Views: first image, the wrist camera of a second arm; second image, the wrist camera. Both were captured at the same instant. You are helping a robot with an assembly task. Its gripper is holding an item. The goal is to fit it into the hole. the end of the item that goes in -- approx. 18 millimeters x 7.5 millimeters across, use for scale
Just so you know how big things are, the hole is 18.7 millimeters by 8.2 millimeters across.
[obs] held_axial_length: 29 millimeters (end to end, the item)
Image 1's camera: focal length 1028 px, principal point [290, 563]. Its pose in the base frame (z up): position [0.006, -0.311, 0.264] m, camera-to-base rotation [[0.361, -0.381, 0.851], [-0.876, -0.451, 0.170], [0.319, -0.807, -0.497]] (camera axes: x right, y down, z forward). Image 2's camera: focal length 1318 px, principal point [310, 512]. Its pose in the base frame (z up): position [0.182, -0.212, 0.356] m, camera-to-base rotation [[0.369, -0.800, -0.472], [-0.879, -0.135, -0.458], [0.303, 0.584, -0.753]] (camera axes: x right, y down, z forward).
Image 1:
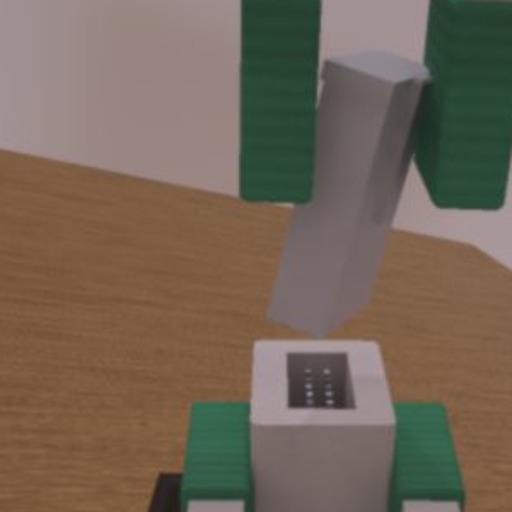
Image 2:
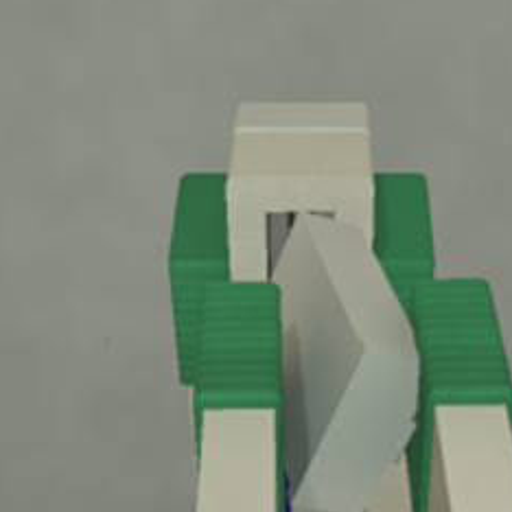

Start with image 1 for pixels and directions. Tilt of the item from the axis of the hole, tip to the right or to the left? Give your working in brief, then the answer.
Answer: Tip at [319, 311]
20 mm back along its center line: [363, 150]
If it were straight, that would be at [324, 143]
The difference has a component of 39.5 px to the right
At about 8.61 px/mm, that's 39.5 / 8.61 = 4.6 mm
Its rear end leans asin(4.6 / 20) = 13° that way, so its tip points to the left
Final answer: Left
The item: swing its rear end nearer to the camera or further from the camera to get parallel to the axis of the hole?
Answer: Further
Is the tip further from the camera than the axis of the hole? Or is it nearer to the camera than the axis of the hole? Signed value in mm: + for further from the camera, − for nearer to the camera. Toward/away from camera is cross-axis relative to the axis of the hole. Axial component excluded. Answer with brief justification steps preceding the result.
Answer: Image 1: tip at [319, 311], hole at [319, 379]
Image 2: tip at [299, 285], hole at [301, 282]
Let g be the gap along the axis, d the offset away from image 1's camera, and s the offset to the right in image 1
s ≈ -0.2 mm
In image 1 it looks 8.5 mm out along the axis: 0.93 g + 0.38 d = 8.5
In image 2 it looks 0.3 mm out along the axis: 0.48 g - 0.88 d + 0.01 s = 0.3
Solving: g = 7.6 mm, d = 3.8 mm
Final answer: 3.8
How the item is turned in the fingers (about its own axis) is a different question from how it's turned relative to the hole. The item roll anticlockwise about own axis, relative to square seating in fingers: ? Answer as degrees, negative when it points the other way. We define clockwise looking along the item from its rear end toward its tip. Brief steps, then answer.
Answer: Across its tip, its midline runs from [293, 300] to [346, 321]
Square in the fingers, that would run from [291, 304] to [348, 317]
So it's rolled about 23° clockwise
Final answer: -23
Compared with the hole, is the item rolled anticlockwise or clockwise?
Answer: Clockwise
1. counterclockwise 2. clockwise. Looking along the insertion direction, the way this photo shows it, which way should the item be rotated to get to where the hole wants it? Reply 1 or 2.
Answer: 1
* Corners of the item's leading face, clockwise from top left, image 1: [266, 319], [317, 284], [368, 303], [322, 341]
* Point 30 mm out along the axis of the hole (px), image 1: [326, 127]
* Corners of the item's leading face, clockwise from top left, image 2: [299, 209], [359, 225], [300, 355], [243, 342]
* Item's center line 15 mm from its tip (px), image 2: [329, 357]
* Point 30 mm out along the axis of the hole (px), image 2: [297, 423]
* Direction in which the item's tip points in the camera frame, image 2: [-0.22, -0.64, 0.74]
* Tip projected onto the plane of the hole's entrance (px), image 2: [300, 254]
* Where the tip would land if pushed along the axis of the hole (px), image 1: [318, 367]
